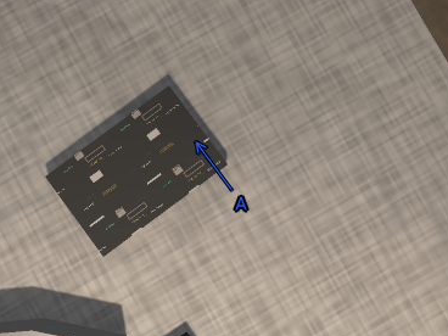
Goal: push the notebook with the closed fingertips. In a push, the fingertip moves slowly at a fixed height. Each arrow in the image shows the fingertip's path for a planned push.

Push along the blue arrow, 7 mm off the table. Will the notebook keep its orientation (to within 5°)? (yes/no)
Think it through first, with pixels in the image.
The push goes from (231, 189) to (196, 142).
In the image, it goes mostly up.
The center of mass is at (137, 170).
The push's line passes right of the center of mass.
Pushing up, right of the center of mass, turns it counterclockwise.
Answer: no
